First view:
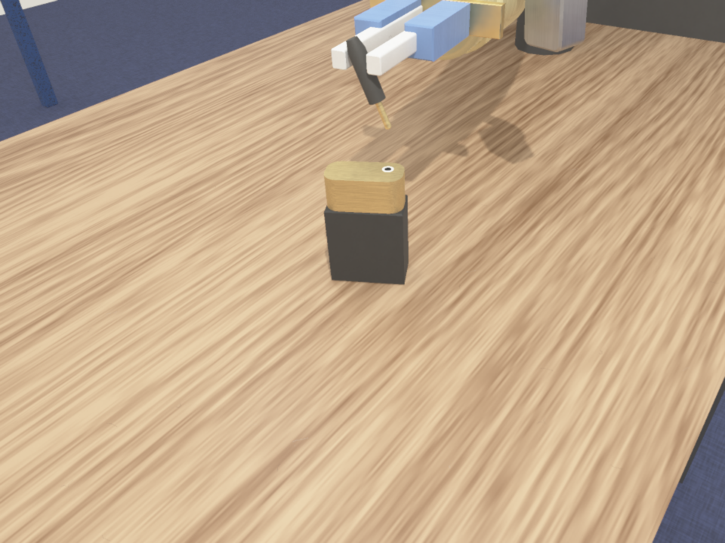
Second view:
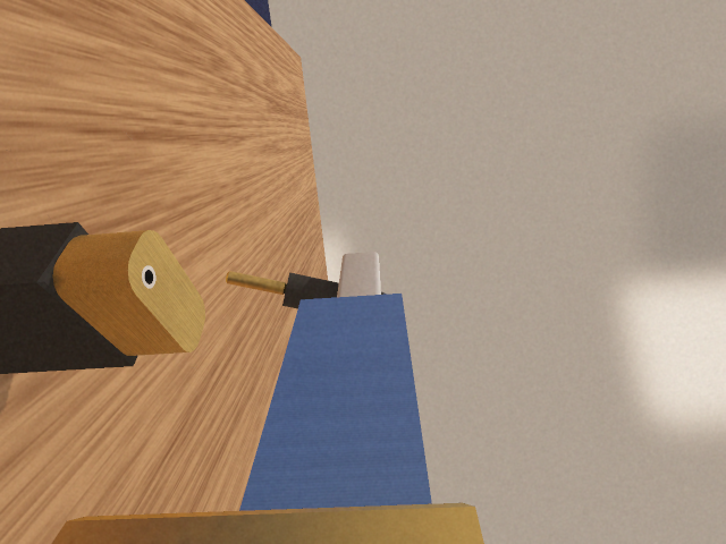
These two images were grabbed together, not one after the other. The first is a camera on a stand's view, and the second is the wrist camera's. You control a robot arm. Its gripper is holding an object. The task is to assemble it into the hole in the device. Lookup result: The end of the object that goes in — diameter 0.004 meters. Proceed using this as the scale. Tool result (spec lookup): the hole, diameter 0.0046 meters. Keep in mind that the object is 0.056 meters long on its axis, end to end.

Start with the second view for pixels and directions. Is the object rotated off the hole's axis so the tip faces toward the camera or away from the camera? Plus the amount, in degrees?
13 degrees toward
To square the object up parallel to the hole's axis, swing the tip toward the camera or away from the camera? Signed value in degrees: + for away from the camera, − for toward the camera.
+13
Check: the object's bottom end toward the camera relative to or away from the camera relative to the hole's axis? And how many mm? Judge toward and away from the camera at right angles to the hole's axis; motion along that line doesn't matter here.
3 mm toward
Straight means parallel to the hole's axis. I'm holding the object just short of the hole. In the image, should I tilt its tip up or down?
Down
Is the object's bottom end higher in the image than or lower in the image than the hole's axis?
lower
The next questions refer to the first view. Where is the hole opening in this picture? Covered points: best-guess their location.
(387, 169)
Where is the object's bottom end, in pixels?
(388, 128)
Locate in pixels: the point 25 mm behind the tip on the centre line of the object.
(372, 89)
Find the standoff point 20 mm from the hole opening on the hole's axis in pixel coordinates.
(386, 139)
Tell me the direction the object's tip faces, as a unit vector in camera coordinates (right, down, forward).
[0.39, 0.80, 0.47]
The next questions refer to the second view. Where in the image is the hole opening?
(148, 277)
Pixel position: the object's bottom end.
(226, 276)
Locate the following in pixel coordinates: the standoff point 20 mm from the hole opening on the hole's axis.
(211, 272)
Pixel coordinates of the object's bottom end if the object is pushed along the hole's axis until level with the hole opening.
(143, 282)
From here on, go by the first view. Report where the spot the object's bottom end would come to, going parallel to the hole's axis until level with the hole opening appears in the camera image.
(390, 166)
